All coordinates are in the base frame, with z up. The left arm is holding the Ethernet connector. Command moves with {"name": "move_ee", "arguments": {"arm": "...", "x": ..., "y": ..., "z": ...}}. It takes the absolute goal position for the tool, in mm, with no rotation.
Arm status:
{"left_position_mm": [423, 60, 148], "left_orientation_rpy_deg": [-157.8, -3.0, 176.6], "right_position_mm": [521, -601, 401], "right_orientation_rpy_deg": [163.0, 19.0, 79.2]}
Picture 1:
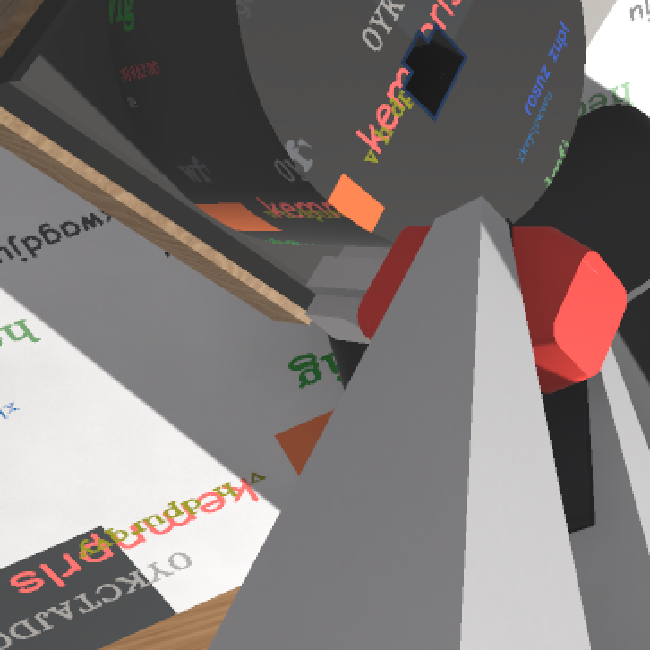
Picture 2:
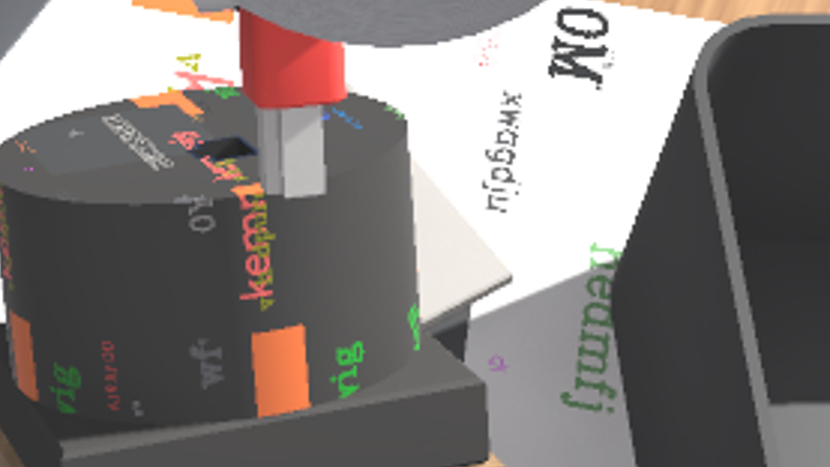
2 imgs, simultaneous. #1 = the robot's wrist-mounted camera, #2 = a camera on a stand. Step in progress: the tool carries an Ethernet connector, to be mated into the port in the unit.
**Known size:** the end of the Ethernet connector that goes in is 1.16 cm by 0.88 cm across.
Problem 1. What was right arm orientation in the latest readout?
[163.0, 19.0, 79.2]
